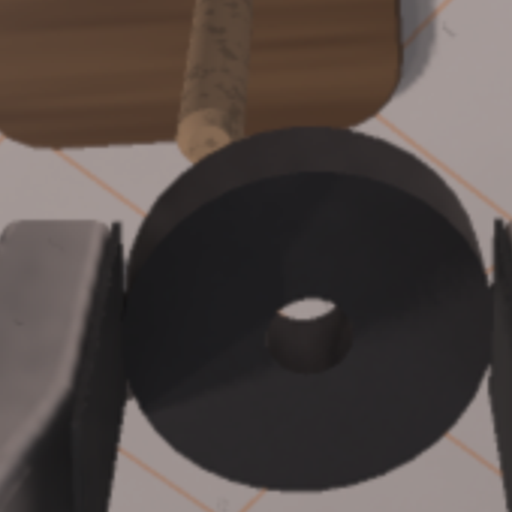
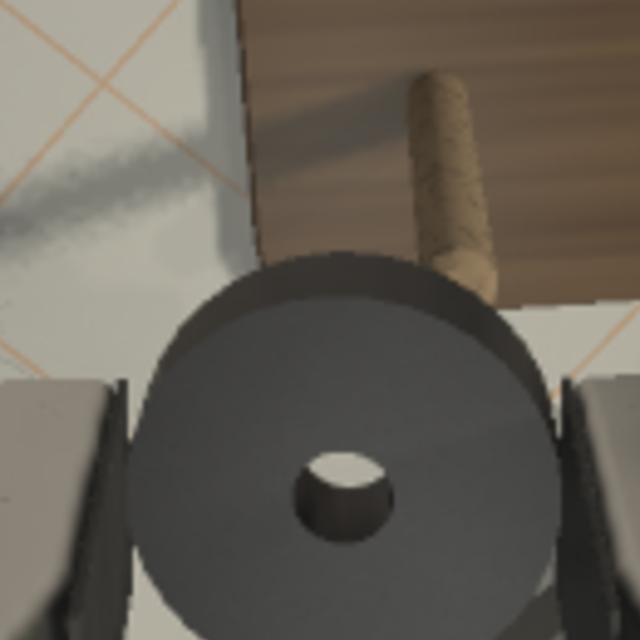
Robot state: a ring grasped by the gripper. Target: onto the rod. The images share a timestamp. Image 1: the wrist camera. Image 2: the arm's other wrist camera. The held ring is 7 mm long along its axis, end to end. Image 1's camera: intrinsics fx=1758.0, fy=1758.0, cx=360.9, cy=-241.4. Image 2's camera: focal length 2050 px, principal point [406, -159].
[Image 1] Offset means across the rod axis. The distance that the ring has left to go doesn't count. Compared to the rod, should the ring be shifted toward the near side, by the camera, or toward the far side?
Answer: Toward the far side, 1.0 mm.
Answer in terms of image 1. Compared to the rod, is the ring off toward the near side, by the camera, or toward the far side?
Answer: Toward the near side, 1.0 mm.
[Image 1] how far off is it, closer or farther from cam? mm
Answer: closer, 1.0 mm
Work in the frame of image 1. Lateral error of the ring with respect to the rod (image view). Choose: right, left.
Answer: Right
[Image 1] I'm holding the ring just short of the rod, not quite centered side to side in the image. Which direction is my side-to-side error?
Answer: Rightward.
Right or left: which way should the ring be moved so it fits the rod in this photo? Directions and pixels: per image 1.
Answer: left
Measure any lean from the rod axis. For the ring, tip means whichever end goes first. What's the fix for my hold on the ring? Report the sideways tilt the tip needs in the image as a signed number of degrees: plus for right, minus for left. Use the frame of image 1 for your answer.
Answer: 3.4°
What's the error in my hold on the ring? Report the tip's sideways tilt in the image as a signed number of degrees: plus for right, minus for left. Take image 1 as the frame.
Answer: -3.4°
